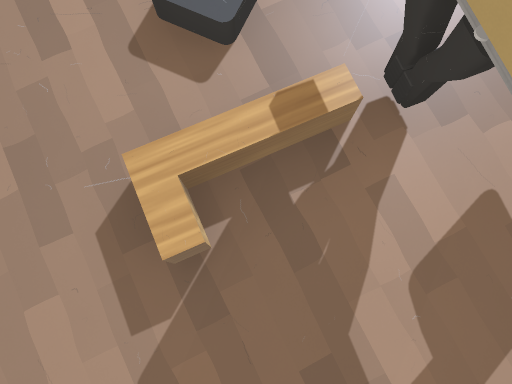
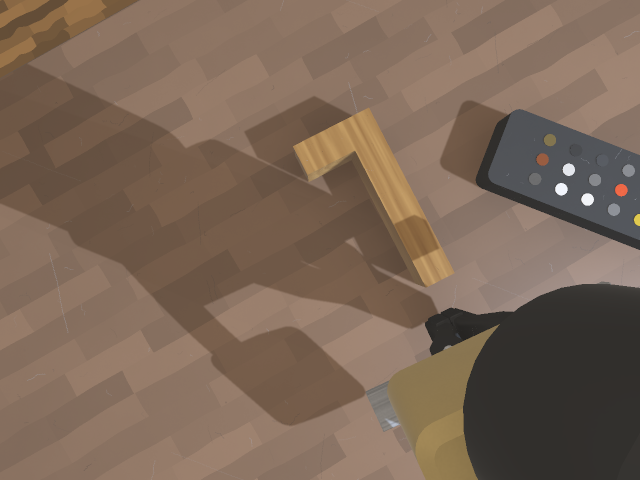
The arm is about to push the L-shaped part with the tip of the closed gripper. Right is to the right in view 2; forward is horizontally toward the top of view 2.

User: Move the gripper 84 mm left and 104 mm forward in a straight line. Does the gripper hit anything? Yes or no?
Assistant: Yes
